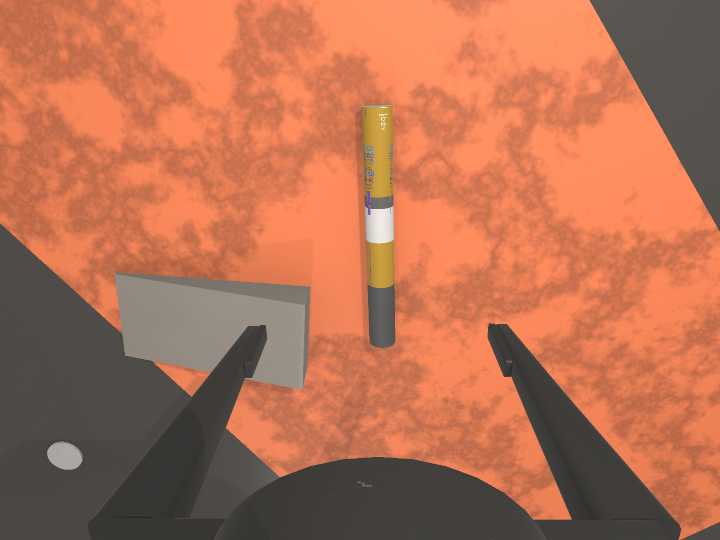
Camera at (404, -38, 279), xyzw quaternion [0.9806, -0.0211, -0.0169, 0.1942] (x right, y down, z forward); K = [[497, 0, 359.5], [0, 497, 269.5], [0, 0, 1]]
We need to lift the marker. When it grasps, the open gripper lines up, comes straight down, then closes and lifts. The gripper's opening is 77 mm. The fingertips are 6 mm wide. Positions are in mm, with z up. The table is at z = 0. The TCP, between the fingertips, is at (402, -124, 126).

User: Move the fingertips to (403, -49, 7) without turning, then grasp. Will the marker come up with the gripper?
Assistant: No.
